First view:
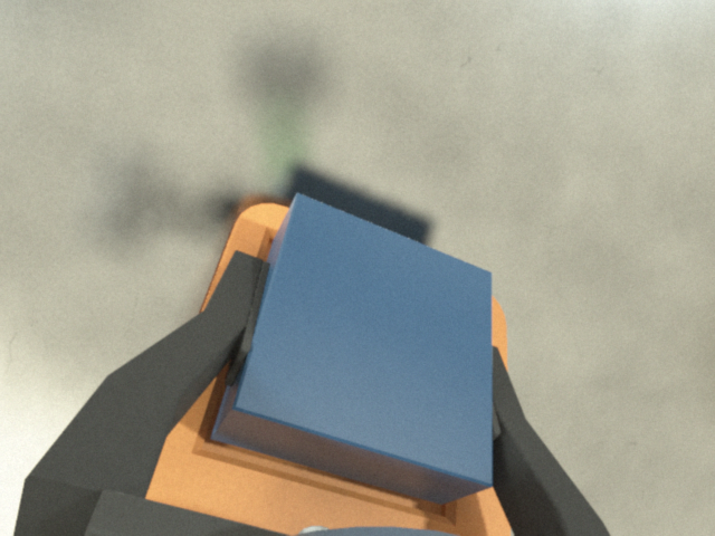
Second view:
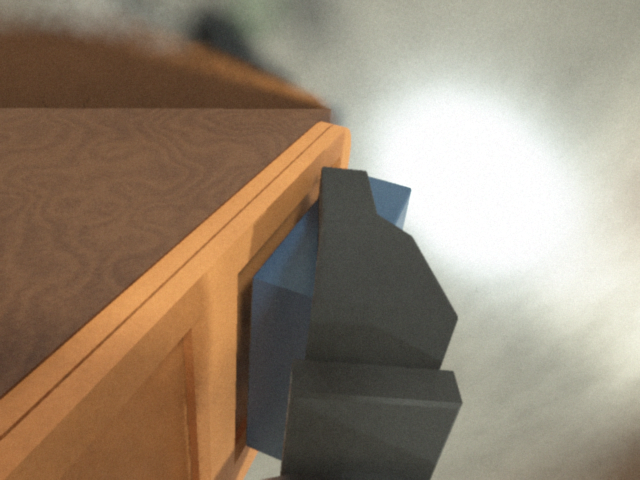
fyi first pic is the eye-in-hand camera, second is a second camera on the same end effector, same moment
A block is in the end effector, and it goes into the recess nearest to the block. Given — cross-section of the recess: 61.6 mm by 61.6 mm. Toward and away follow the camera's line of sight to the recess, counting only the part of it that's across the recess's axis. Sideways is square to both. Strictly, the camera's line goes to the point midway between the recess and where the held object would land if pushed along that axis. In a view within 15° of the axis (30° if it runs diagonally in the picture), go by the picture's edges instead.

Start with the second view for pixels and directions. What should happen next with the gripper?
It's lined up and straight, so slide it straight in.
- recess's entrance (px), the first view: (353, 364)
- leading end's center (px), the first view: (350, 362)
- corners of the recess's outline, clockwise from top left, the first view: (271, 234), (458, 306), (449, 515), (203, 446)
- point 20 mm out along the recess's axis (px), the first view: (386, 332)
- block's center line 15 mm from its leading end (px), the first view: (375, 339)
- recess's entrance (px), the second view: (291, 301)
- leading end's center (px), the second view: (295, 300)
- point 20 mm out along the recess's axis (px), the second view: (358, 323)
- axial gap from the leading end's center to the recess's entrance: 1.3 mm
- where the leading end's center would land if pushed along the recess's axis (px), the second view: (290, 298)
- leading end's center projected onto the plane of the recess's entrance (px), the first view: (349, 364)
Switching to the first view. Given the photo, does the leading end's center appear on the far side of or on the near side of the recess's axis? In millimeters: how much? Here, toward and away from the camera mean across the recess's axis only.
1.1 mm to the near side
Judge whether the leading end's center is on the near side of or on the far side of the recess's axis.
near side
